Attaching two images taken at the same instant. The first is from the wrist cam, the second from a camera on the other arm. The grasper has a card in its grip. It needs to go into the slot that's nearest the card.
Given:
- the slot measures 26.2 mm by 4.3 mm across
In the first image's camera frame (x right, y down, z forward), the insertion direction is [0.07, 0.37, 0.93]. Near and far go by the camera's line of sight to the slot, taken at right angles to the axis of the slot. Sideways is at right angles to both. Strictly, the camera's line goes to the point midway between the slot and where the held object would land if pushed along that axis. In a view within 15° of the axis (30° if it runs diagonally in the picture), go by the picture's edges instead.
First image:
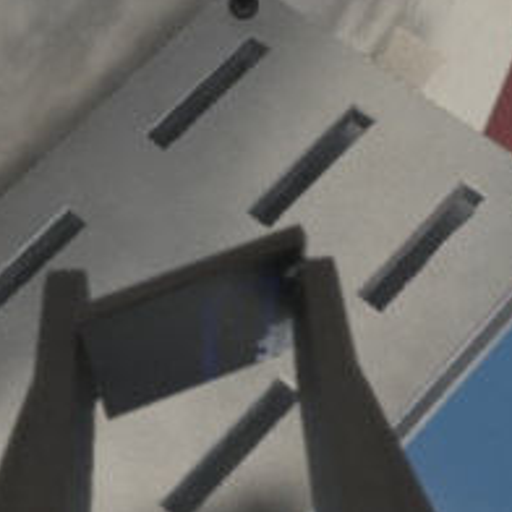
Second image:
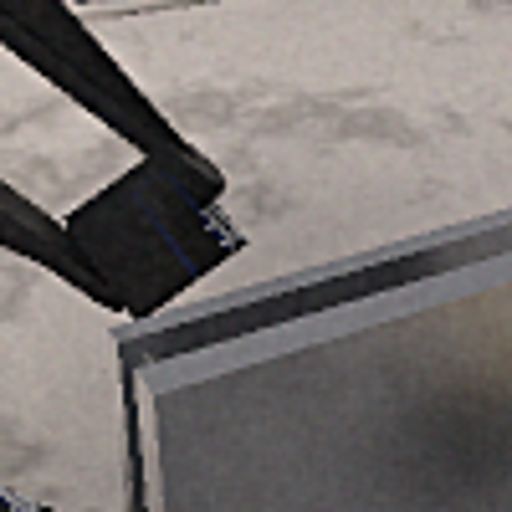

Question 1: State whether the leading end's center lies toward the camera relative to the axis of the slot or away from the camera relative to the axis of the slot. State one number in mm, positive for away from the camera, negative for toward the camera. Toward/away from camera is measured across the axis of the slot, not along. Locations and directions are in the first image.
-0.3
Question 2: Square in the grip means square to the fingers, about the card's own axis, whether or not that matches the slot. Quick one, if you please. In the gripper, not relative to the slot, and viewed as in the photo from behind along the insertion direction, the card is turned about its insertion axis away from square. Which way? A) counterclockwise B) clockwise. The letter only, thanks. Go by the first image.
A
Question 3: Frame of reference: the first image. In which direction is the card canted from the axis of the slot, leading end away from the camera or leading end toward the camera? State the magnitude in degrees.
Away, 4°
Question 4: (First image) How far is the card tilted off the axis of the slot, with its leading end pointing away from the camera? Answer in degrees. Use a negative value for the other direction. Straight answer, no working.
4
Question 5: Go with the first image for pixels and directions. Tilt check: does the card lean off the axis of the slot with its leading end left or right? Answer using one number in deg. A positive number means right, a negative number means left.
-3
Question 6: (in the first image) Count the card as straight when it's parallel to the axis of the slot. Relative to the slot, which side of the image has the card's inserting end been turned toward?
Left
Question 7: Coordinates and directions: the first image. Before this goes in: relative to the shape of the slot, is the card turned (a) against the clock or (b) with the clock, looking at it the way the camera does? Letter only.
b
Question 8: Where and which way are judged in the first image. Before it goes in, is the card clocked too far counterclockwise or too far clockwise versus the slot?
clockwise
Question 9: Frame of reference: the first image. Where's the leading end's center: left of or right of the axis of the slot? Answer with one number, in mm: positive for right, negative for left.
-3.4
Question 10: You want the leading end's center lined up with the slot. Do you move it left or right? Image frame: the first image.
Right
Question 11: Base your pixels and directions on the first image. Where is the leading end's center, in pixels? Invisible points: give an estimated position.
(195, 379)
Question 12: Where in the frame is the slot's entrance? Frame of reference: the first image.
(232, 447)
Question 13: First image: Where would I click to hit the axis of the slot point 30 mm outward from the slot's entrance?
(221, 366)
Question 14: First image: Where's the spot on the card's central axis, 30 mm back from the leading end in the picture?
(190, 281)
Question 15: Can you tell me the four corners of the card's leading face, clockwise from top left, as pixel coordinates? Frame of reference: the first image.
(101, 406), (281, 337), (288, 352), (107, 421)
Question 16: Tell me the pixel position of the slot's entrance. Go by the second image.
(278, 353)
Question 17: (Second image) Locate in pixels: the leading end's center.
(191, 281)
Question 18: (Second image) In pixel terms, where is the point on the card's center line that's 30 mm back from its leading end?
(120, 189)
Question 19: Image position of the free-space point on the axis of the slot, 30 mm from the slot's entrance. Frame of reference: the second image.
(201, 262)
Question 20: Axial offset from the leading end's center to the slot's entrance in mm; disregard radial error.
28.3 mm
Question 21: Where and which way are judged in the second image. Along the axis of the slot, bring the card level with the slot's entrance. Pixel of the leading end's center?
(263, 367)
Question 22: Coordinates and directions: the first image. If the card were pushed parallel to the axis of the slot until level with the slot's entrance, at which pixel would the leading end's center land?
(209, 453)
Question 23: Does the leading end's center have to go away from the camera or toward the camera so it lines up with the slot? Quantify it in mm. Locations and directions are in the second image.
Toward, 0.3 mm
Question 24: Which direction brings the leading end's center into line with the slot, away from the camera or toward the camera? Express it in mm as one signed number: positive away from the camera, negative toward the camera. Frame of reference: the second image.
-0.3
